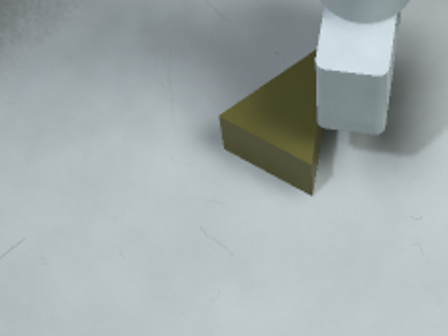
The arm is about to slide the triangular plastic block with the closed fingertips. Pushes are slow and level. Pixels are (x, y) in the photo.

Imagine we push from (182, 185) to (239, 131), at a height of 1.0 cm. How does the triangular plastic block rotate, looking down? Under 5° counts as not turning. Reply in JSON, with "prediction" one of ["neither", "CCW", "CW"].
{"prediction": "CW"}
